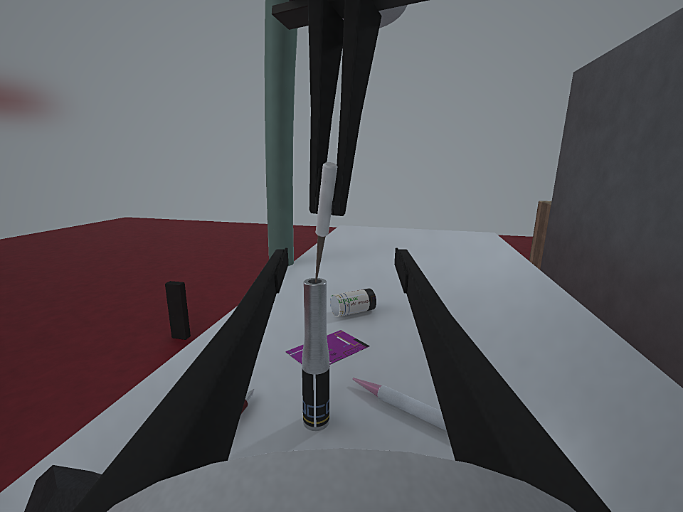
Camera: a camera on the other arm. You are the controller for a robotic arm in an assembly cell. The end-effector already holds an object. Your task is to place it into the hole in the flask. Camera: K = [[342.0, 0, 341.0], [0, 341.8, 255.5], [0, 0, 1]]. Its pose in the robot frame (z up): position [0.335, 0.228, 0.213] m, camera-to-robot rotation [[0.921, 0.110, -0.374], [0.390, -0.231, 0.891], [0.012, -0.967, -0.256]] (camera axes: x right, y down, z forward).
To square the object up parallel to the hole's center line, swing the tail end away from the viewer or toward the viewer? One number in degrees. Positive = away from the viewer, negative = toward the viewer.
20
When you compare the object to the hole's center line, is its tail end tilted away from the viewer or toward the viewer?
Toward
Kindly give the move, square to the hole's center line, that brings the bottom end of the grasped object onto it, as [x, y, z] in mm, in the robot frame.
[-4.9, 8.1, 0.0]
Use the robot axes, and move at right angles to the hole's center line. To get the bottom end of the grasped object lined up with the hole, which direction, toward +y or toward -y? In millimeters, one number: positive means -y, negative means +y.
-8.1
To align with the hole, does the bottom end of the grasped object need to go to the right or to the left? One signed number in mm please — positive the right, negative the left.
-0.6
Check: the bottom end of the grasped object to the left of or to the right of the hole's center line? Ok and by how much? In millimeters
Right, 0.6 mm
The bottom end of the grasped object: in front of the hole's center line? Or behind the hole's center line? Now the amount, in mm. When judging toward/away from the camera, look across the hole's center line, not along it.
Unclear from this view: probably between 11.0 mm in front and 1.0 mm in front. A closer look or another angle would help.
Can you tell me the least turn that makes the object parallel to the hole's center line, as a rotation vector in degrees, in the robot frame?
[-15, -14, 0]
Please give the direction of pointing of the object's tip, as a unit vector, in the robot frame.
[-0.25, 0.26, -0.93]
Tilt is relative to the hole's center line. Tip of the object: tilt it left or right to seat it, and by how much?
Right by 6°
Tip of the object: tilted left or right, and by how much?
Left by 6°
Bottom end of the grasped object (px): (315, 282)
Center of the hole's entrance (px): (315, 281)
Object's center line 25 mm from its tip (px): (319, 254)
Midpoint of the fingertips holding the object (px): (326, 214)
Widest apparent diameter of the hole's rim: 14 px
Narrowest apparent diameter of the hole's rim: 5 px
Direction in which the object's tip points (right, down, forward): [-0.14, 0.81, 0.56]
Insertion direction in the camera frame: [-0.01, 0.97, 0.26]
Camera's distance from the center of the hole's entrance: 26.3 cm
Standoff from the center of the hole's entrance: 2.5 mm
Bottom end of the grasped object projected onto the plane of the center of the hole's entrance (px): (315, 285)
